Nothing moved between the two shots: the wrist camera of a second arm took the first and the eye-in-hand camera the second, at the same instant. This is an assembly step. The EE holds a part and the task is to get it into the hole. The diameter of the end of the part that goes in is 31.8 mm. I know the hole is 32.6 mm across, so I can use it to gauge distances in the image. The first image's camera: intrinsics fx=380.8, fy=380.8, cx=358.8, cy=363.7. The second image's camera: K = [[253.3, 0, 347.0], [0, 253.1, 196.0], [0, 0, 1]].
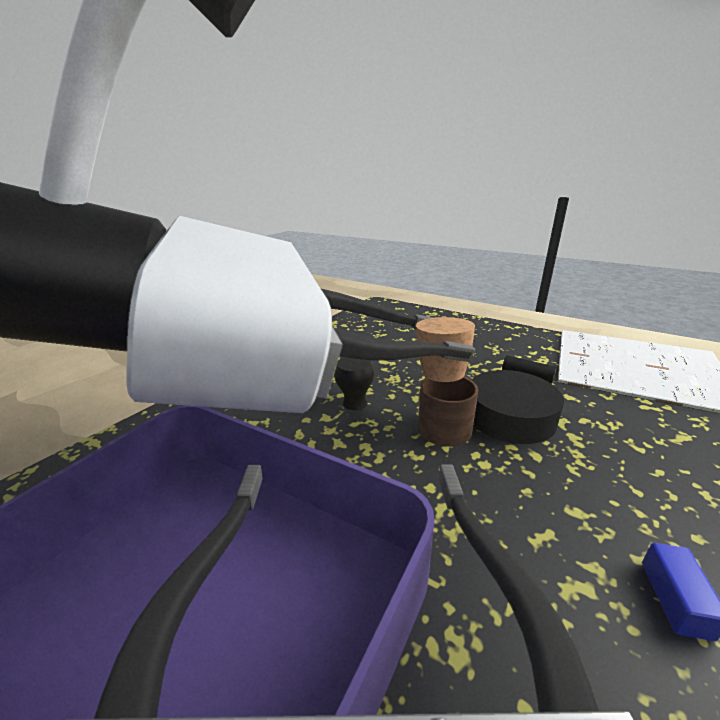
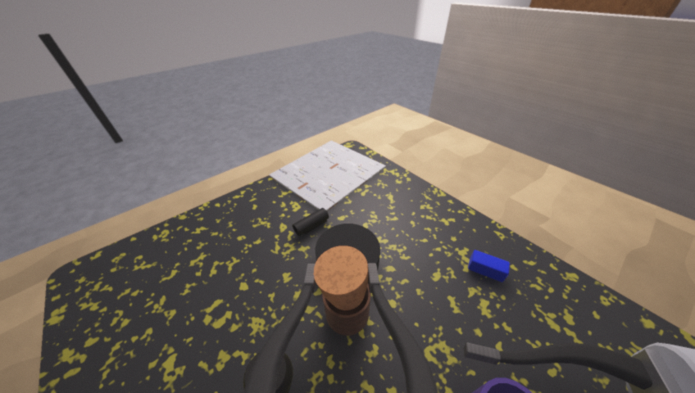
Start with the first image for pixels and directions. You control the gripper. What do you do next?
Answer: Tilt the part's upper end 3 deg right and 5 deg toward the camera, pivoting on its bottom. Shift the part 4.2 mm right and 2.9 mm away from the camera. Then push it straight in.
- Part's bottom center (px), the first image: [443, 373]
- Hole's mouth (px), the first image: [449, 386]
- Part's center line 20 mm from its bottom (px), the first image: [444, 342]
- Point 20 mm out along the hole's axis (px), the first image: [451, 358]
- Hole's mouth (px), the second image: [346, 292]
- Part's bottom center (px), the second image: [346, 292]
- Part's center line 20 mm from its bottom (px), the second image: [342, 277]
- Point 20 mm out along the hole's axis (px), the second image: [346, 278]
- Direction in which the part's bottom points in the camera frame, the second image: [0.12, 0.73, 0.67]
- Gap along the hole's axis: 11.0 mm
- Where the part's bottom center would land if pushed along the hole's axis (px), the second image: [347, 299]
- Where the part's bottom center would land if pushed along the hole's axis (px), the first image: [442, 388]
